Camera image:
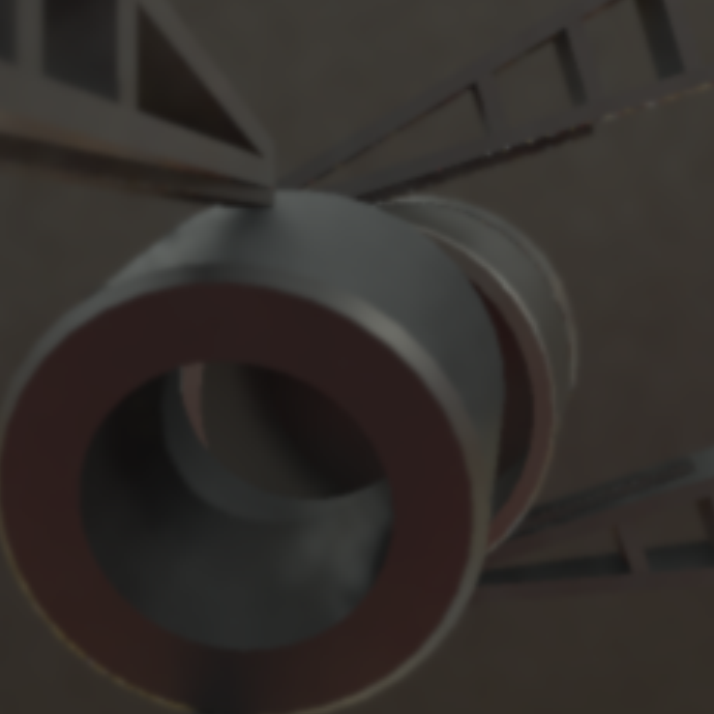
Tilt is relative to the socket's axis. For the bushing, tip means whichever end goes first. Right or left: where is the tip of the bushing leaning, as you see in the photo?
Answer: left
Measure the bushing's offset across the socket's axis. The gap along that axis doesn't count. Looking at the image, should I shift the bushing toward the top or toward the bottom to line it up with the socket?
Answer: Shift it toward the bottom of the image.
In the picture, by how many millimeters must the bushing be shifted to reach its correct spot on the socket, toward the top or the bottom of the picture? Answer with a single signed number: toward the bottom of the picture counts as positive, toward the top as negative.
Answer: +7 mm
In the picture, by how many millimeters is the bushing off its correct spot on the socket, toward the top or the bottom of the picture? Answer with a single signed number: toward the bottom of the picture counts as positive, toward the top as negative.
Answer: -7 mm
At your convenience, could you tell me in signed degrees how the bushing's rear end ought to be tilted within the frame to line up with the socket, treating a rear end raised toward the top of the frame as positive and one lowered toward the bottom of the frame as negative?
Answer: +9°
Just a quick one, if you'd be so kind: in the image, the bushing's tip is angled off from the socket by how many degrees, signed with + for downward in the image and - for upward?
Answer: -9°
